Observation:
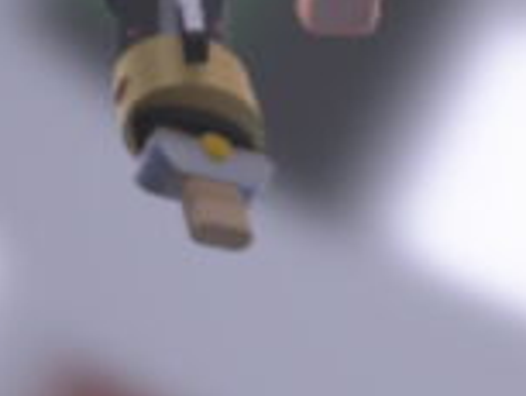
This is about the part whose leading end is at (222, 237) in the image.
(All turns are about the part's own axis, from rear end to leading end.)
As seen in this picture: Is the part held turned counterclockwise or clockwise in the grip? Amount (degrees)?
clockwise, 26°
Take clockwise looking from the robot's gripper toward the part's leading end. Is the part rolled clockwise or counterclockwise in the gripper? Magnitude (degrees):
counterclockwise, 26°
